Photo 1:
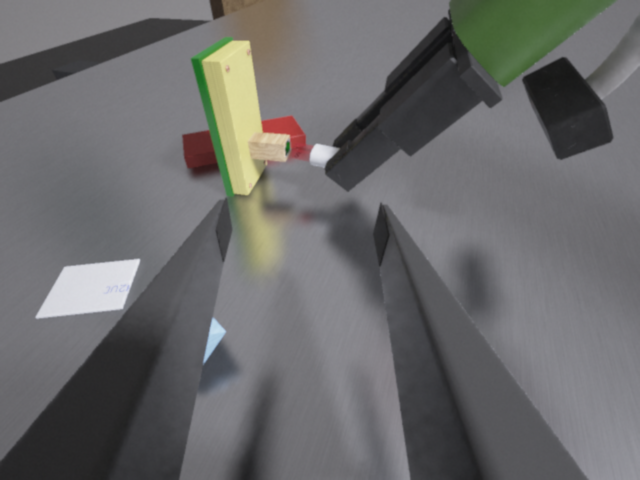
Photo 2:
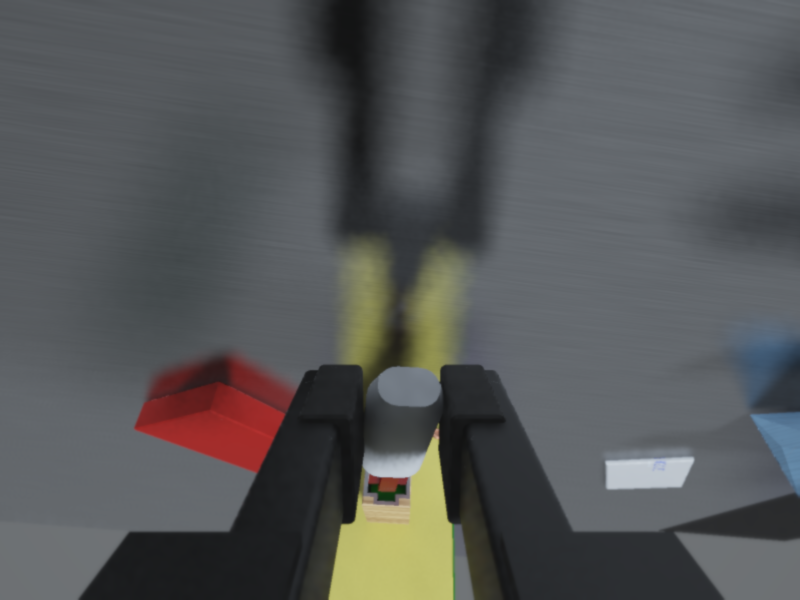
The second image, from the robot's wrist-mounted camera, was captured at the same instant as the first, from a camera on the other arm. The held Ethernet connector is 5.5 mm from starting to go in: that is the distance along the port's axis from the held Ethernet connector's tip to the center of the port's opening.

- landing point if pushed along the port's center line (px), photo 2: (387, 477)
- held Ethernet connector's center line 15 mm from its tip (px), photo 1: (313, 154)
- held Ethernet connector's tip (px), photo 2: (387, 473)
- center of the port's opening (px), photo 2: (387, 481)
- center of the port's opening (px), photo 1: (287, 148)
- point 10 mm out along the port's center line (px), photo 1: (300, 149)
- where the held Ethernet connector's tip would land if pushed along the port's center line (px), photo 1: (287, 149)
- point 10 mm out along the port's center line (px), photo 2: (386, 473)
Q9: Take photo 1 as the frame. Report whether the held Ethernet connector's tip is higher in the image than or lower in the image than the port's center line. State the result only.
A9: lower
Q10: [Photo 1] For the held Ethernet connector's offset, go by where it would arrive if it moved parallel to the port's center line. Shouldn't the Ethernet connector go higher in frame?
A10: Yes
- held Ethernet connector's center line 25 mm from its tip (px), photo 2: (394, 442)
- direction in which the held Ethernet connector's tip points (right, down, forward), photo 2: [-0.11, 0.63, 0.77]
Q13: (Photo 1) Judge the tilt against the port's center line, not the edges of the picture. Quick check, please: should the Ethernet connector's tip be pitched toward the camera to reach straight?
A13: Yes
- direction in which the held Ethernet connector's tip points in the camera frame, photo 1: [-0.94, -0.25, 0.23]
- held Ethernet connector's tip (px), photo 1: (294, 150)
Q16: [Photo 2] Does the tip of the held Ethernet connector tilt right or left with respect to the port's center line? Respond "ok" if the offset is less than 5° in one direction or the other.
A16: left
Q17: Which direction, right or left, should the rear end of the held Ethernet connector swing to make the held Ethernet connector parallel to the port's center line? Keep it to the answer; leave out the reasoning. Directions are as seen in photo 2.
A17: left
